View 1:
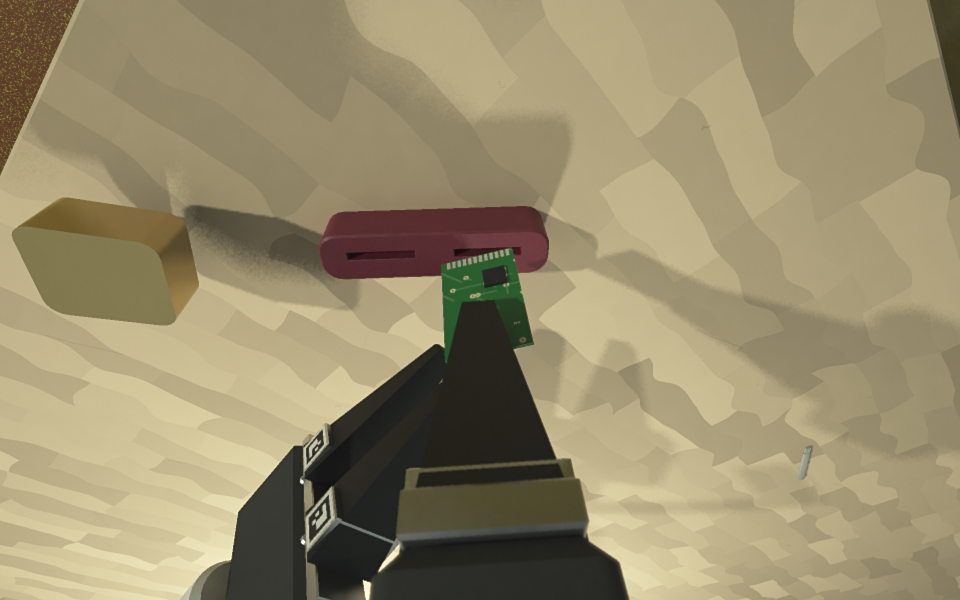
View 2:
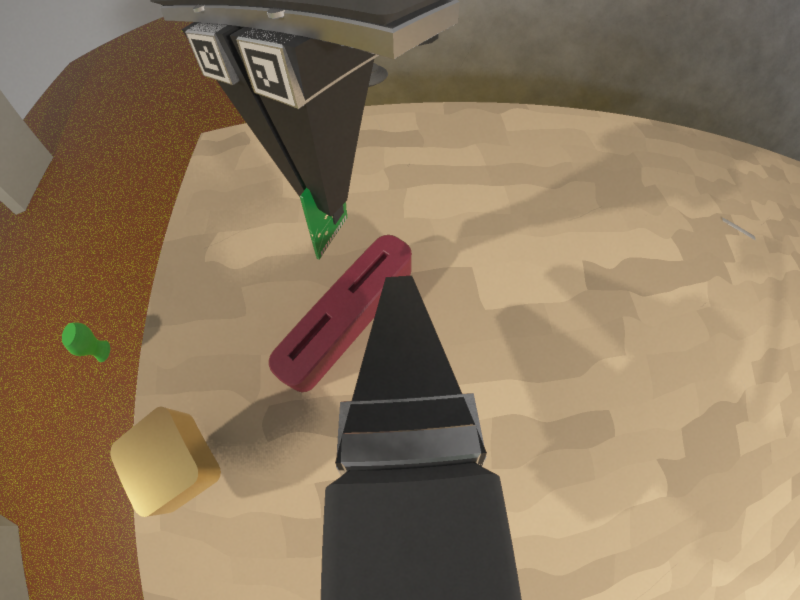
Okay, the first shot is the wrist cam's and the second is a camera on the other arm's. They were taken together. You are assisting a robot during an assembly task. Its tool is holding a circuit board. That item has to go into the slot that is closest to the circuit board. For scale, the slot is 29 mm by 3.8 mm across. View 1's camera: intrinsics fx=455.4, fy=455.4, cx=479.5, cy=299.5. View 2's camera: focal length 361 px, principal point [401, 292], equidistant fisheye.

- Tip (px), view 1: [476, 257]
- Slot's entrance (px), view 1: [488, 252]
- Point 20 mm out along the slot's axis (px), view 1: [491, 279]
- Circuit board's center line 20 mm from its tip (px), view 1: [481, 294]
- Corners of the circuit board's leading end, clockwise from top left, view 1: [441, 264], [511, 247], [512, 250], [442, 267]
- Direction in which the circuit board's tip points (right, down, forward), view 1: [-0.09, -0.68, 0.72]
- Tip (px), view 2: [332, 237]
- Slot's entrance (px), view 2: [368, 271]
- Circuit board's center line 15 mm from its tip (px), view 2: [329, 219]
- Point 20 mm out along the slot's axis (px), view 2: [364, 251]
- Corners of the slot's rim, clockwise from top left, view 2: [383, 250], [388, 254], [353, 293], [348, 288]
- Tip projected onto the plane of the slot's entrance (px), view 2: [341, 263]
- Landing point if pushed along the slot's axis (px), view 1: [474, 222]
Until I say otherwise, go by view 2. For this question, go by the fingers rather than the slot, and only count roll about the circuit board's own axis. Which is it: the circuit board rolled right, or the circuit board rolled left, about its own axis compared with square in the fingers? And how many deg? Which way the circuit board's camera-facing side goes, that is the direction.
Right, 11°
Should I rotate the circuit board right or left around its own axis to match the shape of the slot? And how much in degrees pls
Left, 13°
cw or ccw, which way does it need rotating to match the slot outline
cw
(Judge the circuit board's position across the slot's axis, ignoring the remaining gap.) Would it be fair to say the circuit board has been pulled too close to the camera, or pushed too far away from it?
pushed
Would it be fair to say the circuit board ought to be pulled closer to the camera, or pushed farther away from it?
pulled
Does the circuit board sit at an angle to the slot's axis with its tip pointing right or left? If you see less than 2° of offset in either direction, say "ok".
Left
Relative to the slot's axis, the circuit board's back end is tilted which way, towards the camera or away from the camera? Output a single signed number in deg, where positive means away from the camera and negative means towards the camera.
-2
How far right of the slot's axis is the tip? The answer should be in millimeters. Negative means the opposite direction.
-13.3
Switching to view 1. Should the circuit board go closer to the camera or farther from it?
Farther
